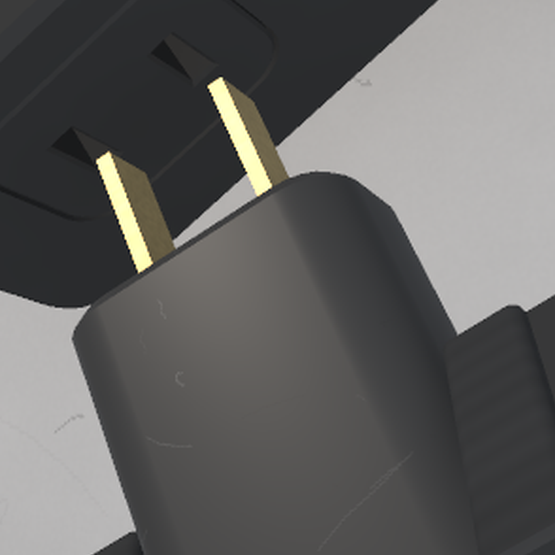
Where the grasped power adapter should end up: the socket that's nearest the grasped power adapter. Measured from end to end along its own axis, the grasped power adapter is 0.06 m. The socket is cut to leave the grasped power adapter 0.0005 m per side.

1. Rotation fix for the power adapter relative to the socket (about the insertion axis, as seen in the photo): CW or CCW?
CCW
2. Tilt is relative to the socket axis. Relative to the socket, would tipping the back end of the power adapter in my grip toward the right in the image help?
Yes
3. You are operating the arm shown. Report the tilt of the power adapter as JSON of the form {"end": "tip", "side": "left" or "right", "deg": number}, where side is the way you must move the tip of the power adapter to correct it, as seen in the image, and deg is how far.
{"end": "tip", "side": "left", "deg": 9}
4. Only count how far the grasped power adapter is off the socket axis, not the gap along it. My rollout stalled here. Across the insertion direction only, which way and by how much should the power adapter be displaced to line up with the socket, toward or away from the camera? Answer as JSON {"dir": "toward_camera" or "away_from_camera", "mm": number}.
{"dir": "toward_camera", "mm": 1.8}
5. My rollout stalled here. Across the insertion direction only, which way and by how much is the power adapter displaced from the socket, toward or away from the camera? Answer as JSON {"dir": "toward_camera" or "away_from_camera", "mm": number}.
{"dir": "away_from_camera", "mm": 1.8}
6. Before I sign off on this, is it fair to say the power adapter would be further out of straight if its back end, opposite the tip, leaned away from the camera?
Yes
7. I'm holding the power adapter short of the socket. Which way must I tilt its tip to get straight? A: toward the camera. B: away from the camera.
B
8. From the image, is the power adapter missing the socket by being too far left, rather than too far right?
No
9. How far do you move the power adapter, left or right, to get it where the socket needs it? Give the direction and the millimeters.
2.0 mm left
